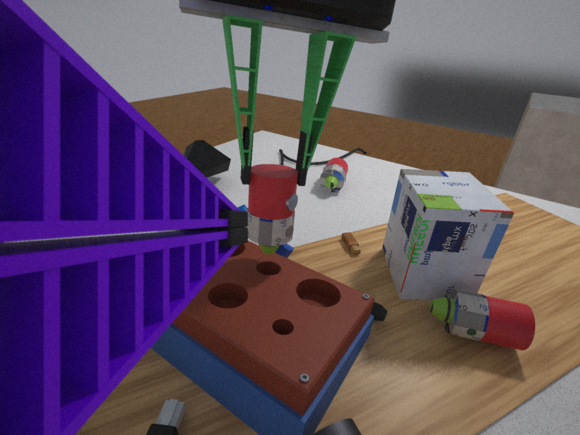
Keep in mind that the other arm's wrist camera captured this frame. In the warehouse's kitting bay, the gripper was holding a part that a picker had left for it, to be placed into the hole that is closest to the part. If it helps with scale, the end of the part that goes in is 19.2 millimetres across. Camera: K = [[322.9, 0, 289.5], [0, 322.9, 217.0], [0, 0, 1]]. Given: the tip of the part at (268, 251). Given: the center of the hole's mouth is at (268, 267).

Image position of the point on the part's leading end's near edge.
(268, 254)
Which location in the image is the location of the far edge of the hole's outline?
(269, 261)
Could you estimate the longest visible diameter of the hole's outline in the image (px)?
24 px
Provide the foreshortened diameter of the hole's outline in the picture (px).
14 px
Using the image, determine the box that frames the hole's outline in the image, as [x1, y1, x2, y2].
[256, 261, 280, 274]
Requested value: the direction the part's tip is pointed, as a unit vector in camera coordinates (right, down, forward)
[-0.08, 0.91, 0.40]
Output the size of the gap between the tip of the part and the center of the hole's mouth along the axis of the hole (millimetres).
12.2 mm
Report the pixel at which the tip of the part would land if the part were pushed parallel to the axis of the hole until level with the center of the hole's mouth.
(267, 263)
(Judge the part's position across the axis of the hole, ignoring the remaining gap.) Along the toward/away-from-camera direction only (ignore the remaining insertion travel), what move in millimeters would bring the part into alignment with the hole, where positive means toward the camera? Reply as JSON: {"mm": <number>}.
{"mm": 5.3}
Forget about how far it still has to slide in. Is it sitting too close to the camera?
No
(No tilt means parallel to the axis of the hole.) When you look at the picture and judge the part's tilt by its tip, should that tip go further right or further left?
The tip should go further left.
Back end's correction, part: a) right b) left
a
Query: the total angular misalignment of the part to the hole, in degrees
2.1°
